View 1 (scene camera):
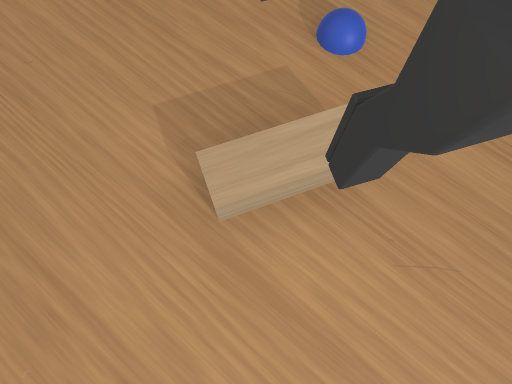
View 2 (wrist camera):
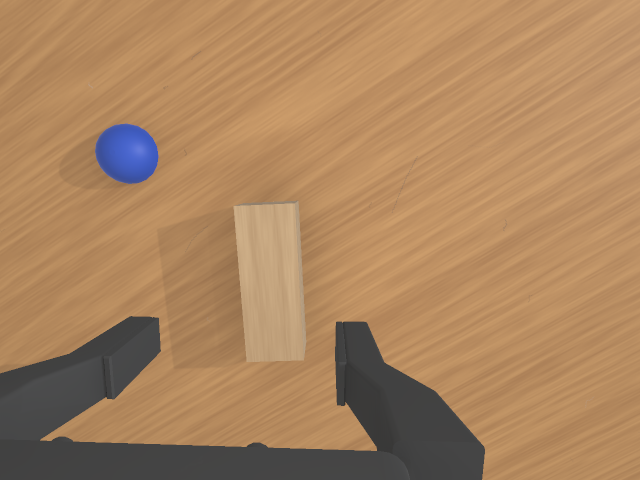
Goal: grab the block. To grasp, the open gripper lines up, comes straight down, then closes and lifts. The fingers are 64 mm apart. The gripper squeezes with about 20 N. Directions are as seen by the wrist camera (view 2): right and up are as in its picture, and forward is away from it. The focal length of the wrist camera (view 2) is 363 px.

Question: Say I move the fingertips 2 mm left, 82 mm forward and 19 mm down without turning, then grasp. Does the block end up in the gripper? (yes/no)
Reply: yes

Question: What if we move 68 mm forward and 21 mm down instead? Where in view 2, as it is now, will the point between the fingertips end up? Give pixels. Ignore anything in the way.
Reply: [272, 341]

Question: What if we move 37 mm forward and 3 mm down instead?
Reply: [263, 320]
